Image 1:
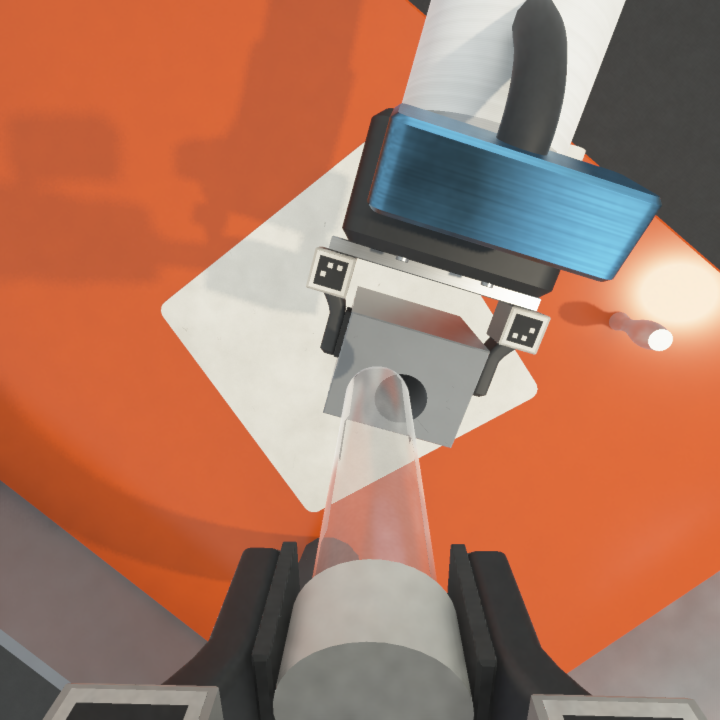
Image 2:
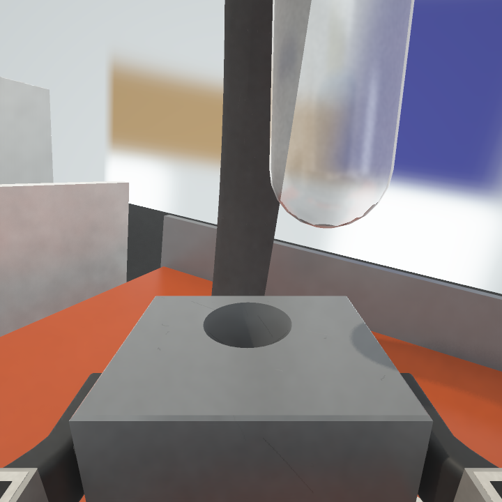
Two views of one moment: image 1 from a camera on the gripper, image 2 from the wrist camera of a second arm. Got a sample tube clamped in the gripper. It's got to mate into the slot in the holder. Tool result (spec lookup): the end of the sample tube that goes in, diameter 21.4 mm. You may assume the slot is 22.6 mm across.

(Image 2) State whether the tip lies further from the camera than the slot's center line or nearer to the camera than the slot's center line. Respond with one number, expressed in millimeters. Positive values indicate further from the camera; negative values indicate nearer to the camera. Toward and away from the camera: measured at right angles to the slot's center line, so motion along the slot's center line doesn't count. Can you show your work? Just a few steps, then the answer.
Image 2: tip at (324, 226), slot at (247, 322)
Image 1: tip at (377, 385), slot at (400, 398)
Let g be the gap along the axis, d the offset away from image 2's camera, and s the offset to the right in image 2
s ≈ 16.1 mm
In image 2 it looks 17.6 mm out along the axis: 0.87 g + 0.49 d - 0.06 s = 17.6
In image 1 it looks -5.7 mm out along the axis: 0.4 g + 0.78 d - 0.48 s = -5.7
Solving: g = 27.9 mm, d = -11.7 mm
=> -11.7
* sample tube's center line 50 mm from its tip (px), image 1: (376, 464)
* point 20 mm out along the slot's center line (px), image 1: (403, 419)
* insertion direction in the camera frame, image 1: [0.03, -0.31, 0.95]
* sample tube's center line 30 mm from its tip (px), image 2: (337, 45)
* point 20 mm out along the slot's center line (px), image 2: (247, 247)
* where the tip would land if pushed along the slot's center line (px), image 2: (315, 353)
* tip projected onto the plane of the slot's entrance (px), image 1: (376, 361)
